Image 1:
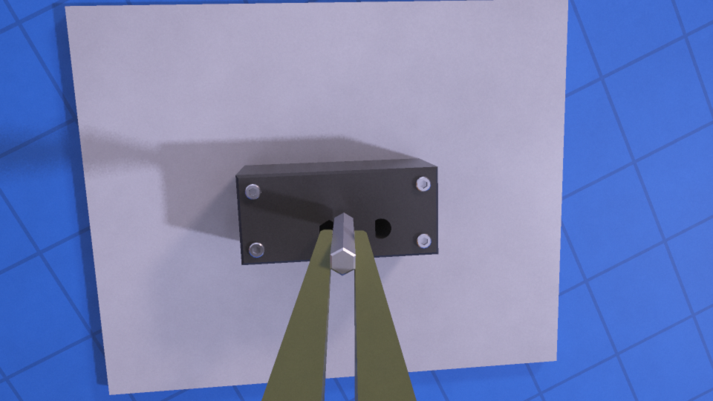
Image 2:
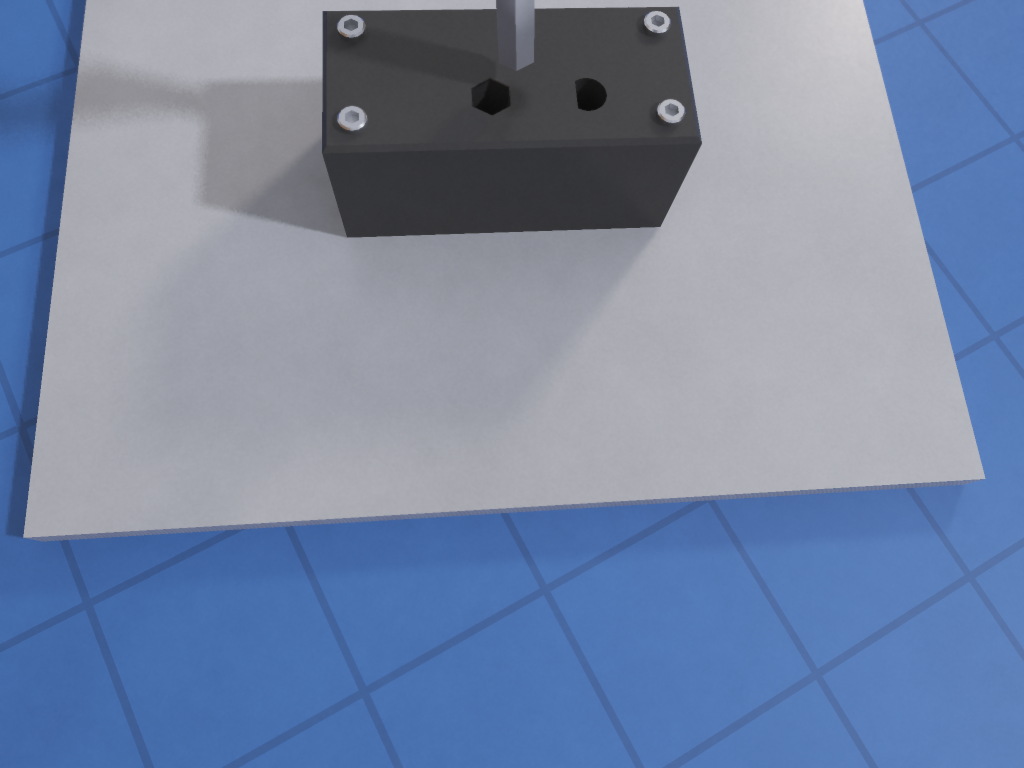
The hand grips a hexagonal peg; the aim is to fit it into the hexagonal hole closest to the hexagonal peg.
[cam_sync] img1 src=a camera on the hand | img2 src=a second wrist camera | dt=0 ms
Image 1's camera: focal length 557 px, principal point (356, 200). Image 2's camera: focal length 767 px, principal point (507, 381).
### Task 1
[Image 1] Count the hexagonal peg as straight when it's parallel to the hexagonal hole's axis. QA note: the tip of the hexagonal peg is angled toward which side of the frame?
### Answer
Right
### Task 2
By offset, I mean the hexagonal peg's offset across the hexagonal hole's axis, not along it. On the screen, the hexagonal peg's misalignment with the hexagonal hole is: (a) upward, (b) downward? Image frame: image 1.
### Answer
(a) upward
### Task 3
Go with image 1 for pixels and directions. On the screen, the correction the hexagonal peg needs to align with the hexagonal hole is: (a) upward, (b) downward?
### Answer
(b) downward
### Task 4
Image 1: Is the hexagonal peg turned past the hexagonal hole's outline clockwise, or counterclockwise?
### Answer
clockwise
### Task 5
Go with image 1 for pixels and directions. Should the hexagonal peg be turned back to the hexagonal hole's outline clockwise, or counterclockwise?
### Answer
counterclockwise
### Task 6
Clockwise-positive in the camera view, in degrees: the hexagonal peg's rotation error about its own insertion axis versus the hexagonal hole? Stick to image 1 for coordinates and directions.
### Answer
3°
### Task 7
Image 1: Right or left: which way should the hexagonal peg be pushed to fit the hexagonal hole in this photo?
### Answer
It should be pushed to the left.
